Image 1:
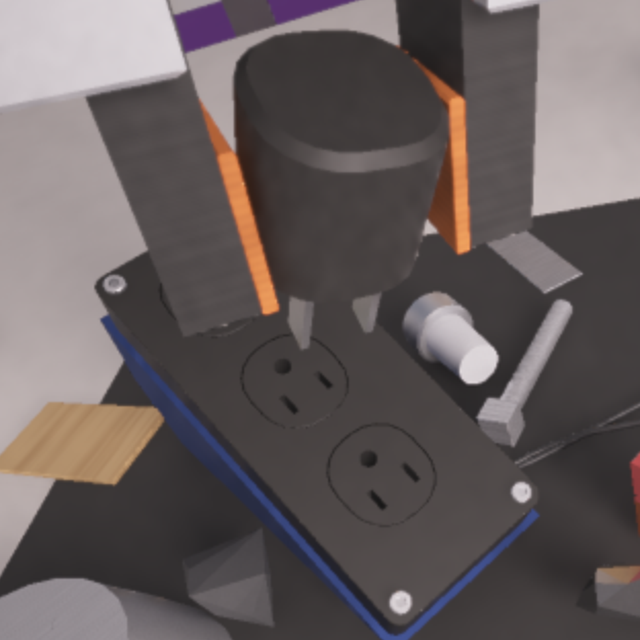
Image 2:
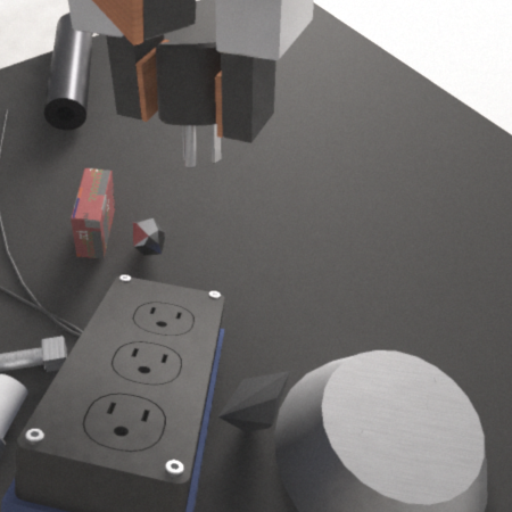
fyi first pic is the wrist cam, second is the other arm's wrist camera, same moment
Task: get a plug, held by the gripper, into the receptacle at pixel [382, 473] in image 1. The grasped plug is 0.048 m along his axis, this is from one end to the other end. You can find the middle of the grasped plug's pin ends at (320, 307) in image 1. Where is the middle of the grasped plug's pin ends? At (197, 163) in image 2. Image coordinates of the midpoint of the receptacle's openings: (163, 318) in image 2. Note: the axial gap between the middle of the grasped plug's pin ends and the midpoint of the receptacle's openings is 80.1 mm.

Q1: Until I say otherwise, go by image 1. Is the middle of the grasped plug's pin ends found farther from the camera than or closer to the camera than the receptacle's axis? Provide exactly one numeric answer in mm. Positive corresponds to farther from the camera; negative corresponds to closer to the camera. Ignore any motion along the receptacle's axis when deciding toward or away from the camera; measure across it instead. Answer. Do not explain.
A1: 5.4
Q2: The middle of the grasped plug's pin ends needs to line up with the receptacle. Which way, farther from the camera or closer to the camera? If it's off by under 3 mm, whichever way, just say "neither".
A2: Closer
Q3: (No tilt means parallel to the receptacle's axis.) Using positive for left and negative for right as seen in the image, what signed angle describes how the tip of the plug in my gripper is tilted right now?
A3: 6°
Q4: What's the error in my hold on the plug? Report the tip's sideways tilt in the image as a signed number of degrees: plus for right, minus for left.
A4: -6°
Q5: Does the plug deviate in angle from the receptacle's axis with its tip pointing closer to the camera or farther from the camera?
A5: Closer
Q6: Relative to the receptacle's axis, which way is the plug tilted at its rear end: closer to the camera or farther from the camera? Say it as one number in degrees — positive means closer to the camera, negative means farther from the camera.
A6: -6
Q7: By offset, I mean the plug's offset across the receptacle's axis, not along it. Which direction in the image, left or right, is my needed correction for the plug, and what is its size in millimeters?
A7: Right, 14.4 mm
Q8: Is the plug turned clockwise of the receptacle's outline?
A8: Yes.
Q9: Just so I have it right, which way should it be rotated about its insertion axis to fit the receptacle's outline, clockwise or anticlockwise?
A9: Anticlockwise
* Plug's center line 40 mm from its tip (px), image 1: (341, 137)
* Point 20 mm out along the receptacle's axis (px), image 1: (384, 448)
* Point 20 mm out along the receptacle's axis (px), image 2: (168, 279)
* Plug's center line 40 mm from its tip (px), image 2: (194, 63)
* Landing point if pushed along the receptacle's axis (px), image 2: (174, 335)
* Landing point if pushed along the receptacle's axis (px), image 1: (331, 455)
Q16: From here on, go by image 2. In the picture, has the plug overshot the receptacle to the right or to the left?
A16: It has overshot to the right.
